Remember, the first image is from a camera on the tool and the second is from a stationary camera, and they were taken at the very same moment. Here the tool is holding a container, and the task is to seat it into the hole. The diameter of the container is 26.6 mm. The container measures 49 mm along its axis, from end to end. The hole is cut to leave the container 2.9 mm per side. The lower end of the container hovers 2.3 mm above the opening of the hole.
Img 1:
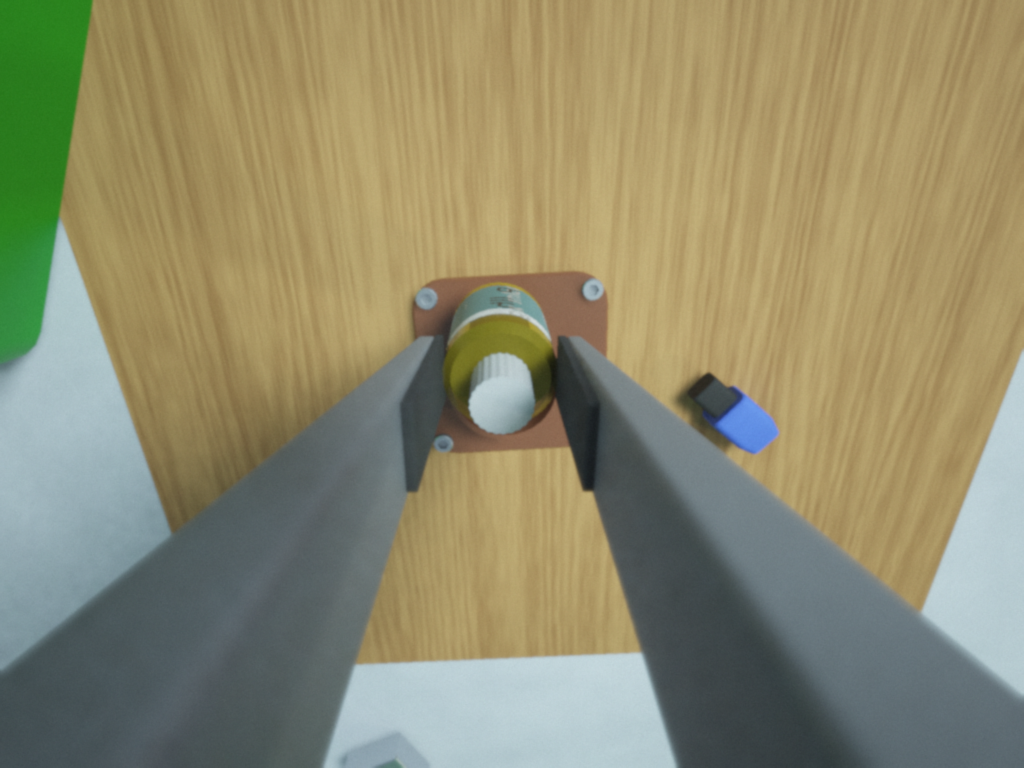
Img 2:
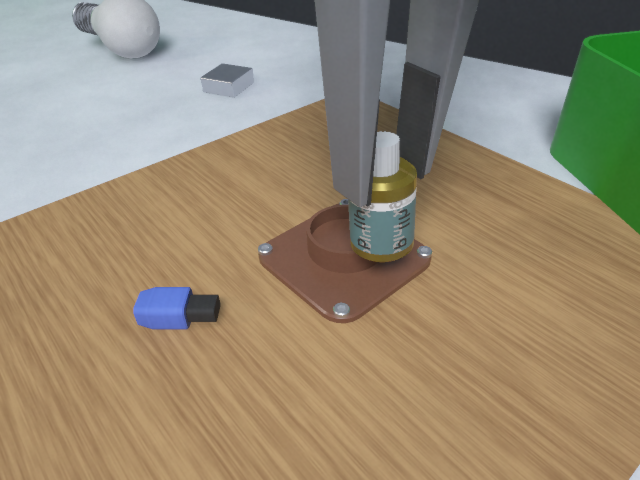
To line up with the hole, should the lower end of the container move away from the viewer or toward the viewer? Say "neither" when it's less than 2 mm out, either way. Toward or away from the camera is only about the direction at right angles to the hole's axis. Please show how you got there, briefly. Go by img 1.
Img 1: leading end at (498, 325), hole at (505, 389)
Img 2: leading end at (382, 245), hole at (345, 227)
Let g be the gap along the axis, d the offset away from img 1's camera, and s the offset to the right in img 1
s ≈ -1.5 mm
In img 1 it looks -18.8 mm out along the axis: 0.38 g + 0.92 d + 0.01 s = -18.8
In img 2 it looks -7.3 mm out along the axis: 0.78 g + 0.46 d - 0.42 s = -7.3
Solving: g = 2.5 mm, d = -21.4 mm
Answer: Away
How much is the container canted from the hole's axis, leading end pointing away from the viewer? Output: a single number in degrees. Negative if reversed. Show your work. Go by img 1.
Leading end at (498, 325)
30 mm back along its center line: (500, 367)
If it were straight, that would be at (498, 358)
The difference has a component of 9.5 px away from the viewer
At about 3.99 px/mm, that's 9.5 / 3.99 = 2.4 mm
Its rear end leans asin(2.4 / 30) = 5° that way, so its leading end points toward the viewer
Answer: -5
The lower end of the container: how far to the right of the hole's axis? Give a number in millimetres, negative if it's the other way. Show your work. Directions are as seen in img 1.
Leading end at (498, 325), hole at (505, 389)
Gap along the axis ≈ 2.3 mm
Pushed straight in, it lands at (498, 323)
Its miss has a component of 5.0 px to the left
Scale that way ≈ 3.26 px/mm
Offset = 5.0 / 3.26 = 1.5 mm
Answer: -1.5
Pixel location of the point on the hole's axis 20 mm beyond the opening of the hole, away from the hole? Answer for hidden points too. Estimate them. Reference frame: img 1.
(506, 416)
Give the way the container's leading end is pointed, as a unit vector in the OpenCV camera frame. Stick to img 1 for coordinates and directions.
[-0.04, -0.44, 0.90]
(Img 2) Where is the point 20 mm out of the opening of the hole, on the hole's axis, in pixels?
(346, 190)
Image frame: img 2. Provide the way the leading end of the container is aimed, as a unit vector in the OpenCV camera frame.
[0.08, 0.80, 0.60]
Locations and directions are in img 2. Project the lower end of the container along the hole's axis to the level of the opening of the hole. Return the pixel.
(381, 249)
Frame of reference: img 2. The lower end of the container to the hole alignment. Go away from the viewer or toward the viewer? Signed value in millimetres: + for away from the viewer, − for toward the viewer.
14.0
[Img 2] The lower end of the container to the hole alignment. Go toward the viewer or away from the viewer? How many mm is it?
14.0 mm away
